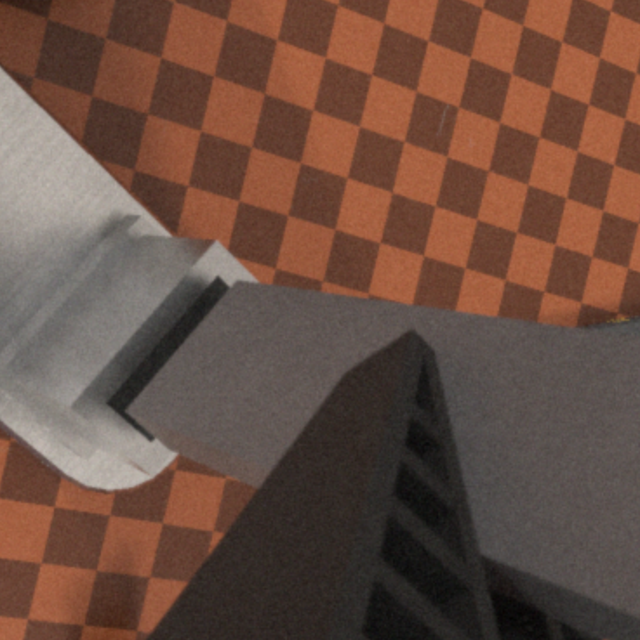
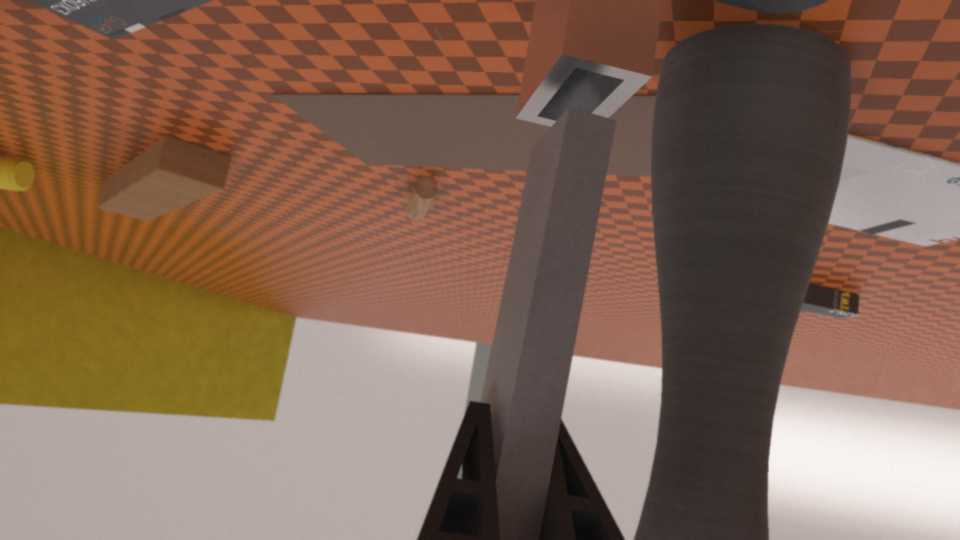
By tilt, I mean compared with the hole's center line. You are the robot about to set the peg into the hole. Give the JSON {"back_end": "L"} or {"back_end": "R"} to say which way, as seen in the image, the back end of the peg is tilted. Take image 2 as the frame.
{"back_end": "L"}
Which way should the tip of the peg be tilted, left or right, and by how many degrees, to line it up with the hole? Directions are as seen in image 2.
Left, 2 degrees
